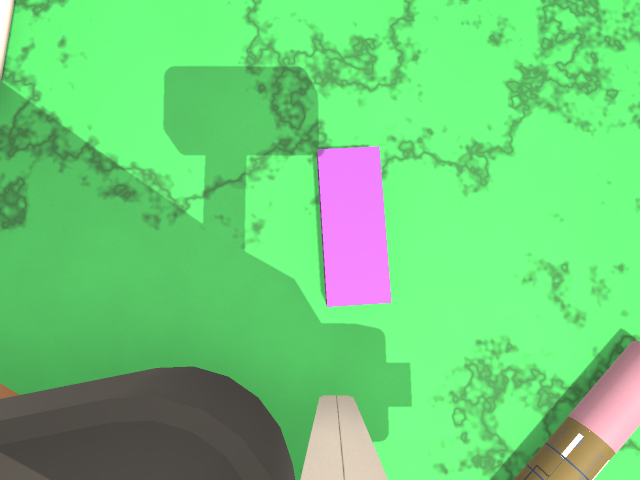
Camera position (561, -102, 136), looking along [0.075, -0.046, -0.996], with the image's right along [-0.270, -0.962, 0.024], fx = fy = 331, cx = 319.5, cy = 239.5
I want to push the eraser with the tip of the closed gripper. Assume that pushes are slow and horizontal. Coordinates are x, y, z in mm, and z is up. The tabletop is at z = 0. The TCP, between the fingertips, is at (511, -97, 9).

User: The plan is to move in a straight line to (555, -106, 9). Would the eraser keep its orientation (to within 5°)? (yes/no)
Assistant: no

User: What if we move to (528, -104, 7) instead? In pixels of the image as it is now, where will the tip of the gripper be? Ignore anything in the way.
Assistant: (340, 348)
